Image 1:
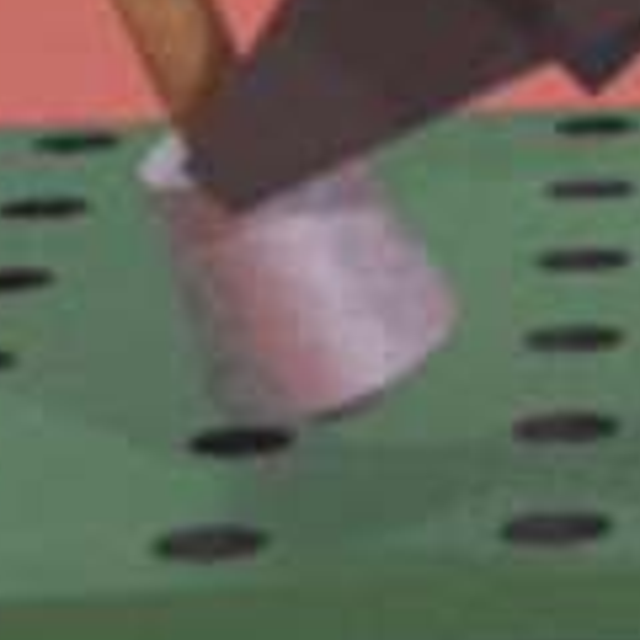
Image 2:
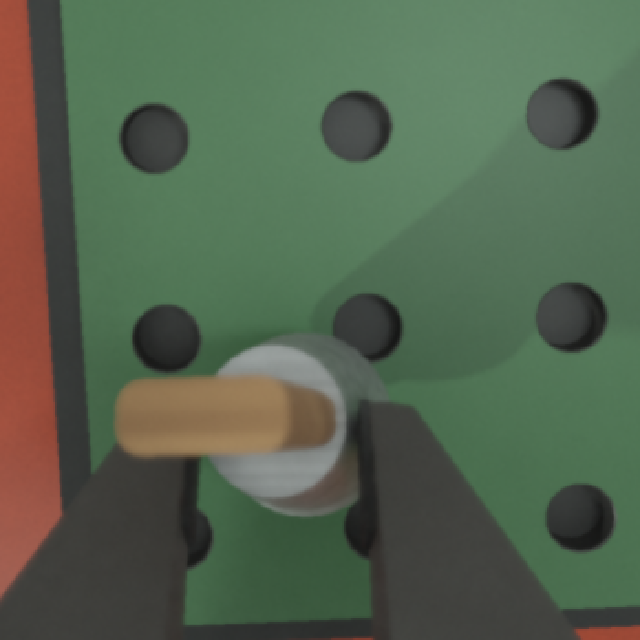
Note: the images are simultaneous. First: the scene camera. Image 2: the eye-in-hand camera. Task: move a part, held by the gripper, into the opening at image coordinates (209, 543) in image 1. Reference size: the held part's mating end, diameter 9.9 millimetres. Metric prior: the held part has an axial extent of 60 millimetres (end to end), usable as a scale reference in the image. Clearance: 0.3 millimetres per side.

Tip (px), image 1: (353, 395)
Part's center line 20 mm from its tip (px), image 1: (267, 215)
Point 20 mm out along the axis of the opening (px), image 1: (185, 334)
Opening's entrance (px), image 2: (166, 339)
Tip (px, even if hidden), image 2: (308, 422)
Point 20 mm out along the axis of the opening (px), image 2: (147, 368)
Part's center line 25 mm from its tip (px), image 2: (277, 420)
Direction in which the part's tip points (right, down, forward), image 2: [0.21, 0.25, 0.95]
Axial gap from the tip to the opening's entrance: 7 mm
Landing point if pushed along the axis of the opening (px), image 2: (307, 409)
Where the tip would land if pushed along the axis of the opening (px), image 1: (360, 466)

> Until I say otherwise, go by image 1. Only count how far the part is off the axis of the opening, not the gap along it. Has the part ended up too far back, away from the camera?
Yes

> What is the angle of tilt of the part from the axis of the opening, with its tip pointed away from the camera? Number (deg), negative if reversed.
8

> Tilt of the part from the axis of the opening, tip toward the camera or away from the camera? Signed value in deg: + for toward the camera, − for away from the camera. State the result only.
-8

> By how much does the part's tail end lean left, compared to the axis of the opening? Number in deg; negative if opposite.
18

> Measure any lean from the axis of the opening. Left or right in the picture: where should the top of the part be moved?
Right

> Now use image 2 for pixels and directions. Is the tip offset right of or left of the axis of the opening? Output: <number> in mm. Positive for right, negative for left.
22
